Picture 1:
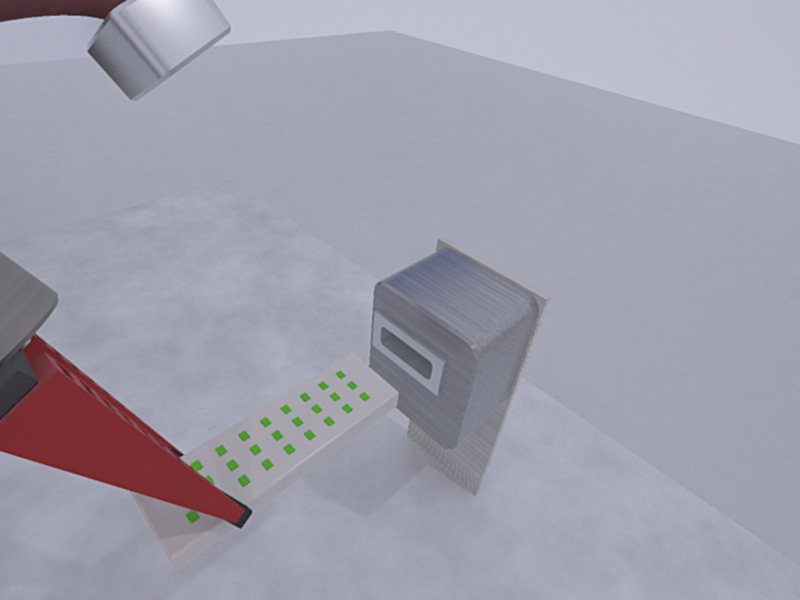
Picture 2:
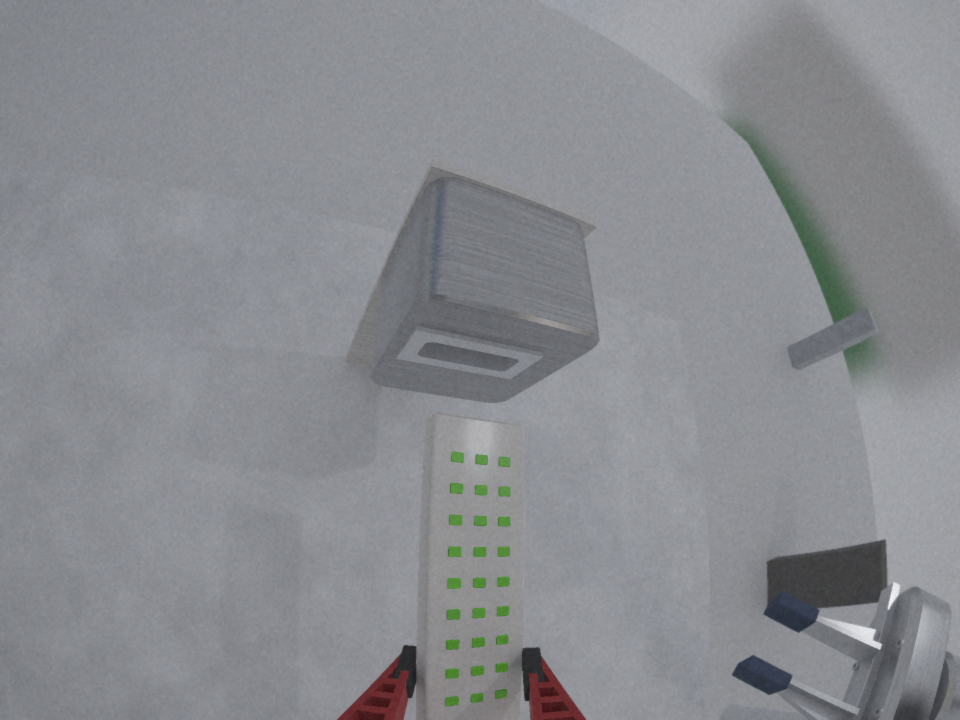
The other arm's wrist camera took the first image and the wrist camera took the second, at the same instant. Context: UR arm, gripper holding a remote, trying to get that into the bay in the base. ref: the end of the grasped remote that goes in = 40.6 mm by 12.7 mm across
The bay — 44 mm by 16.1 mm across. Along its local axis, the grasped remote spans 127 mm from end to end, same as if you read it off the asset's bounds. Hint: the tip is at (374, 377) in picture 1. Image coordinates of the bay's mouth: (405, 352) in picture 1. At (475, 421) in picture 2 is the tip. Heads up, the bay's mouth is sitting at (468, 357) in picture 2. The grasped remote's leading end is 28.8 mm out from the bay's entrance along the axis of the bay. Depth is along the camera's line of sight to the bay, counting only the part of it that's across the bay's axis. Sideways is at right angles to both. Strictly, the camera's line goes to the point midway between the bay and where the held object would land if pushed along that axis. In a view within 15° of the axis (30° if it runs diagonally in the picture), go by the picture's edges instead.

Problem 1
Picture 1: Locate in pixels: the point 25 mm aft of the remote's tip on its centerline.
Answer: (341, 400)

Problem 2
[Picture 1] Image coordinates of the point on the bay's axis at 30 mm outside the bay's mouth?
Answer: (369, 377)

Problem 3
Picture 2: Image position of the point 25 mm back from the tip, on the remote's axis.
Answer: (474, 481)

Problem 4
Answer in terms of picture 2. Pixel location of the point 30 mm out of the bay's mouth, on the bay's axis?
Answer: (468, 424)

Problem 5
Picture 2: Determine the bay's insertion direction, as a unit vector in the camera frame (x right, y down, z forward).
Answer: [0.00, -0.91, 0.40]

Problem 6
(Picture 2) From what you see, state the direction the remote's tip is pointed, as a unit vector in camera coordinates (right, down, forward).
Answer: [0.02, -0.91, 0.40]

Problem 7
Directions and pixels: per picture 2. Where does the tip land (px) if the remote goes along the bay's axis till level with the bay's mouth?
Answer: (475, 358)

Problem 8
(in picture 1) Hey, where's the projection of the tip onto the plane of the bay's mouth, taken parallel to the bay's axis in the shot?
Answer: (408, 354)

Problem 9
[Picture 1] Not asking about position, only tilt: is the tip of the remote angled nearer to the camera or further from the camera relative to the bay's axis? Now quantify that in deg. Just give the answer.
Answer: 1° nearer

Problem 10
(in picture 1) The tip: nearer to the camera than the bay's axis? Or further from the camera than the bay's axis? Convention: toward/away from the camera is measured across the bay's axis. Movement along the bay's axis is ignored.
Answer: nearer

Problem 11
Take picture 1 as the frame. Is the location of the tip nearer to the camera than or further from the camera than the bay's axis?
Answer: nearer

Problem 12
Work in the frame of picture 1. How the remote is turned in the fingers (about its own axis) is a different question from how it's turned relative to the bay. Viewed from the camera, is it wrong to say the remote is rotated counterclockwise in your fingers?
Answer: Yes

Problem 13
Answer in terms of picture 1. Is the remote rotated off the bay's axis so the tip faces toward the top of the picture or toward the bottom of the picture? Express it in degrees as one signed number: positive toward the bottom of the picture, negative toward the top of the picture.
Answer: 0

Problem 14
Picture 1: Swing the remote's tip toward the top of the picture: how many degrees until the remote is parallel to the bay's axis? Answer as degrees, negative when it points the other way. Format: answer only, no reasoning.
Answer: 0
